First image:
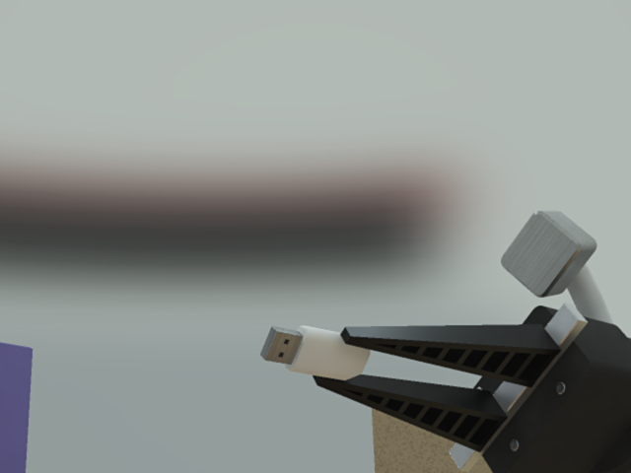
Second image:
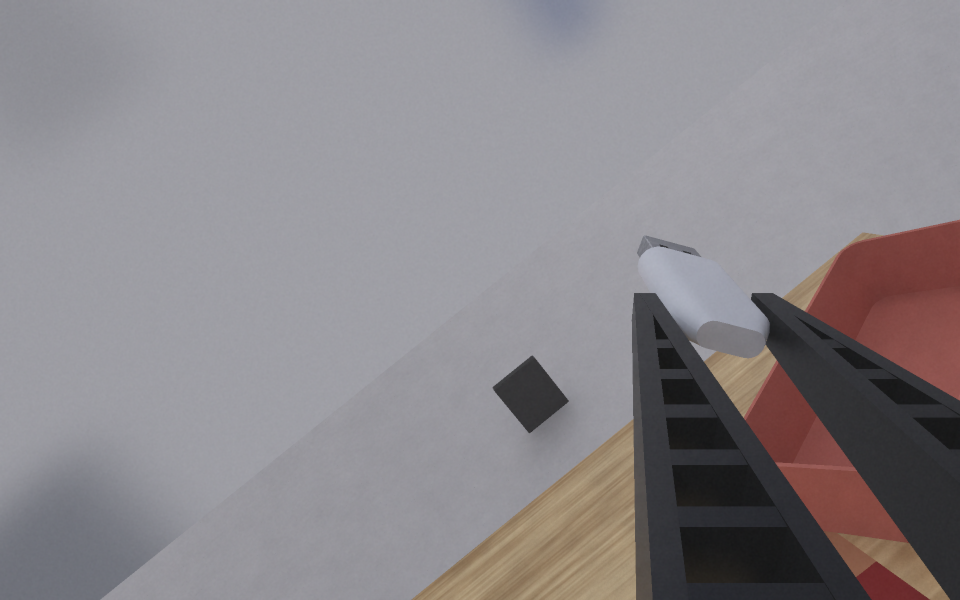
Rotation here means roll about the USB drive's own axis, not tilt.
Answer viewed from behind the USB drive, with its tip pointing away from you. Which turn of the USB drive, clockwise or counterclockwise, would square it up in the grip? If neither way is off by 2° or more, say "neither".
counterclockwise

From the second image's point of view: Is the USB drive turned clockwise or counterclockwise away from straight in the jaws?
clockwise

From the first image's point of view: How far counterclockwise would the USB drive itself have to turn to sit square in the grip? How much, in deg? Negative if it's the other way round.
-15
